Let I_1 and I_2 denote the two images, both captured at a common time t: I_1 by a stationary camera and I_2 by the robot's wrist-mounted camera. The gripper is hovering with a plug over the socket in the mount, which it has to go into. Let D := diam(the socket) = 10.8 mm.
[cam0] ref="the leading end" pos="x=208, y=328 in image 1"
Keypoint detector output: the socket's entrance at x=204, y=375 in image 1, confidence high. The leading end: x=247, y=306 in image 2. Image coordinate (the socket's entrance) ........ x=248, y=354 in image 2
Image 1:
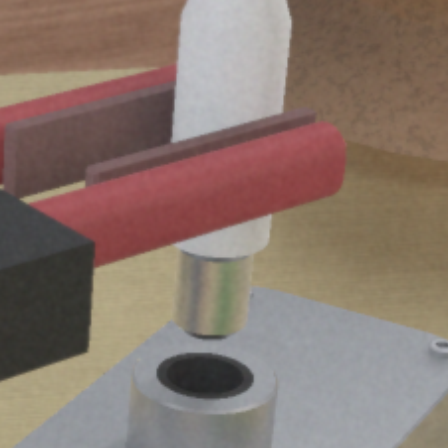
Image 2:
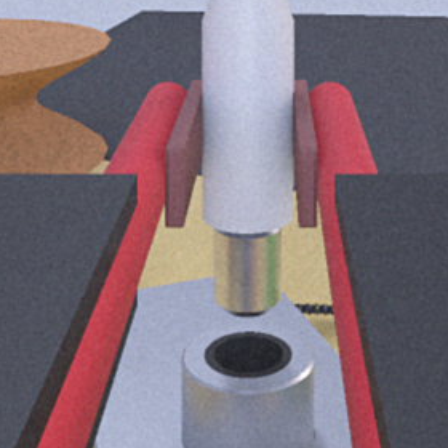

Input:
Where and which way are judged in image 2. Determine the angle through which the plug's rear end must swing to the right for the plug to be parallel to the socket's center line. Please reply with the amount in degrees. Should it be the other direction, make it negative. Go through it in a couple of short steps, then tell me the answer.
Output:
Leading end at x=247, y=306
30 mm back along its center line: x=247, y=111
If it were straight, that would be at x=247, y=111
The difference has a component of 0.1 px to the right
At about 6.49 px/mm, that's 0.1 / 6.49 = 0.0 mm
Its rear end leans asin(0.0 / 30) = 0° that way
Answer: 0
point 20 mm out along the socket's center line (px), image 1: x=216, y=245
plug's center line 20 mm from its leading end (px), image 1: x=220, y=194
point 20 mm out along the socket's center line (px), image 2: x=248, y=224
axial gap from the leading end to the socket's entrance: 7.4 mm
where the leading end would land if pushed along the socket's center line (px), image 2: x=247, y=354
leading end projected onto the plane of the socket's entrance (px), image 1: x=204, y=375
